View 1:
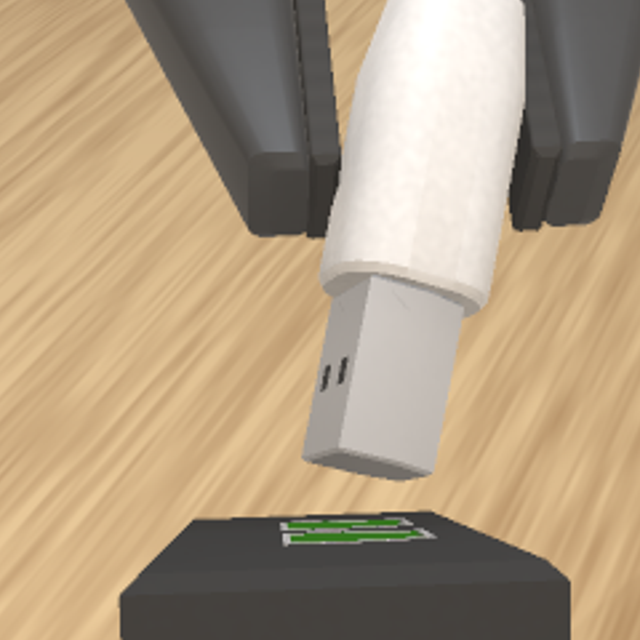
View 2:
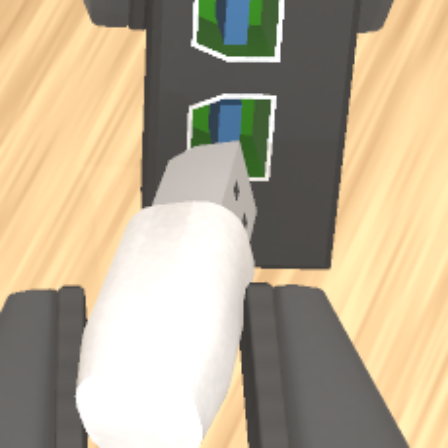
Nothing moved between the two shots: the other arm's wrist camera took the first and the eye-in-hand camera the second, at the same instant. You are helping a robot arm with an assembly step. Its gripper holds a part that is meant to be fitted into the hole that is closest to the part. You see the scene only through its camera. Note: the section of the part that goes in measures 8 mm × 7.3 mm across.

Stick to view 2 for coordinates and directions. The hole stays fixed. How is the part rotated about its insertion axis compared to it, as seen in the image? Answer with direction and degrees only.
counterclockwise 16 degrees
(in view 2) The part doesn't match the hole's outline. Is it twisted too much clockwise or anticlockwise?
anticlockwise
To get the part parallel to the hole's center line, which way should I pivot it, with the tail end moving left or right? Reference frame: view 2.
right
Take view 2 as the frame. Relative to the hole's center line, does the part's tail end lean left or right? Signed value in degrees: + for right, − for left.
-15
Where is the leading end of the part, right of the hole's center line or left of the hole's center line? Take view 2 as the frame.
left
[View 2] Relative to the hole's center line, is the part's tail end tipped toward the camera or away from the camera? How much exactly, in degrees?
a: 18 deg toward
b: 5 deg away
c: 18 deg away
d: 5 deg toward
b
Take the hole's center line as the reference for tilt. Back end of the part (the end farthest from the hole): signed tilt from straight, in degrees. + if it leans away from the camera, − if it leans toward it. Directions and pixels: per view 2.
5°
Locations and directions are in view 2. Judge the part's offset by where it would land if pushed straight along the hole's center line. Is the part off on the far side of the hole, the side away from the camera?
Yes
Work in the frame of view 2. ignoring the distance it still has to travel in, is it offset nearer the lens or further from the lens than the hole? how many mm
further from the lens, 2 mm
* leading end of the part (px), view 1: (368, 468)
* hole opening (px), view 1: (344, 524)
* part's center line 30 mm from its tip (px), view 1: (447, 50)
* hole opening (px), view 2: (229, 137)
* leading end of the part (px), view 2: (212, 179)
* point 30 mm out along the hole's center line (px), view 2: (266, 283)
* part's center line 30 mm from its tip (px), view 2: (148, 386)
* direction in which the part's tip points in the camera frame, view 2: [0.25, -0.51, 0.82]
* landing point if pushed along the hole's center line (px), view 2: (209, 165)
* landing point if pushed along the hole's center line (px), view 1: (369, 521)
